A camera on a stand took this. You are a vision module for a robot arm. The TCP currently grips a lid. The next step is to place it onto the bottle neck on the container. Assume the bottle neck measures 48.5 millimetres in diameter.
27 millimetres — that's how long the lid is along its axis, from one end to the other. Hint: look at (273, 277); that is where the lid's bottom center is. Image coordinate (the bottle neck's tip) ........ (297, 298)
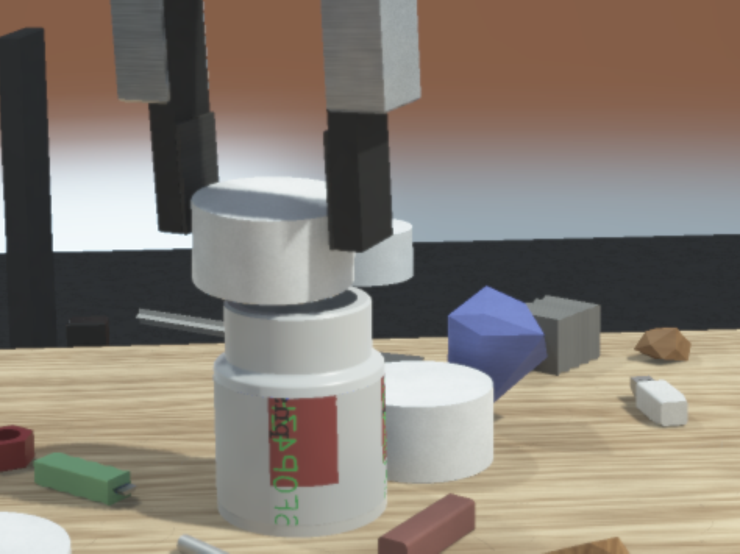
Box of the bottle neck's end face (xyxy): [227, 281, 367, 316]
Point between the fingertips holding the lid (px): (273, 234)
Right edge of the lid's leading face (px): (354, 277)
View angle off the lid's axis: 71°
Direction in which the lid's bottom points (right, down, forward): [-0.01, 0.98, 0.19]
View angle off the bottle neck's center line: 76°
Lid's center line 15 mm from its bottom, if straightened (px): (272, 232)

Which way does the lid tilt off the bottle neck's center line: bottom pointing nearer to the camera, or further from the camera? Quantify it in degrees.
Further, 5°

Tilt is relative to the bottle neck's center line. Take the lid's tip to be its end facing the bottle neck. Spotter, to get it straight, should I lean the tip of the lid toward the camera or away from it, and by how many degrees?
Toward the camera, 5°

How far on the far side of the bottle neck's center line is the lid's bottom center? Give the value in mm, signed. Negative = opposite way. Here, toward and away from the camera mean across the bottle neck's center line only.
+2.5

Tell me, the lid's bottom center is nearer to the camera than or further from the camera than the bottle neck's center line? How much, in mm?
Further, 2.5 mm
